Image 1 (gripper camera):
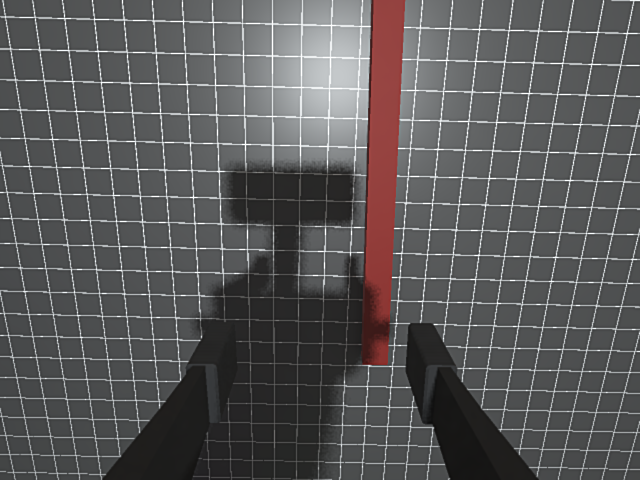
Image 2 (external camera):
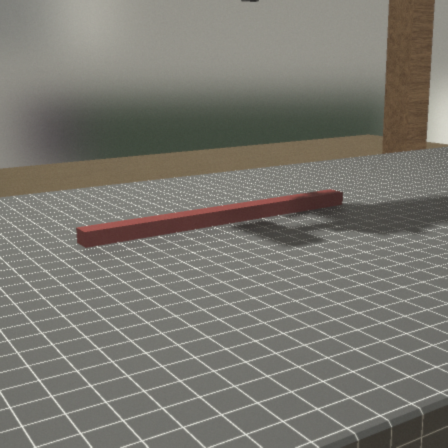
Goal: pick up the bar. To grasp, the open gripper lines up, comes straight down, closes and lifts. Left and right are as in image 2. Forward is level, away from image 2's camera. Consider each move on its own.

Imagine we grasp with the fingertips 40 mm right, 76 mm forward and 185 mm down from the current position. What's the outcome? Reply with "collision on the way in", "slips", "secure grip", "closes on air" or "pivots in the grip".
secure grip

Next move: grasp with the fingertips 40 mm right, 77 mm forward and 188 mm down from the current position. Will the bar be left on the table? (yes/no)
no

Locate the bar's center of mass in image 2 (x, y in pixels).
(223, 214)

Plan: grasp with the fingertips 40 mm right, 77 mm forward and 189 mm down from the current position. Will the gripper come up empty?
No.

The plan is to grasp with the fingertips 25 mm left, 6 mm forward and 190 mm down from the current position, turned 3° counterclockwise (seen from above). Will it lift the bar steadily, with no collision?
No.

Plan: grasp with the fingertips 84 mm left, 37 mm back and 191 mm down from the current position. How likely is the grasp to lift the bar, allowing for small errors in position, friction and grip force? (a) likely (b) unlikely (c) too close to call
b

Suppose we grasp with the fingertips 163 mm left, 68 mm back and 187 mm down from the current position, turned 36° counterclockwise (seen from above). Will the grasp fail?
Yes

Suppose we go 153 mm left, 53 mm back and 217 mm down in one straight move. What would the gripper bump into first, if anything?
The table

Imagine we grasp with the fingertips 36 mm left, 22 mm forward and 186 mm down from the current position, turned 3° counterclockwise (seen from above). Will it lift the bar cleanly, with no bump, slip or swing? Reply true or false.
true

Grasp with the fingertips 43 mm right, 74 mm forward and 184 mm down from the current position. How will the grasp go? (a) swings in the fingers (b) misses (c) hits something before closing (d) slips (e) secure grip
e

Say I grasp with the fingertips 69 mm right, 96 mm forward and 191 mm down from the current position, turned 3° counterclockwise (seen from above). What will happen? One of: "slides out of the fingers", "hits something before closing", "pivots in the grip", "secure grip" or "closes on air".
secure grip
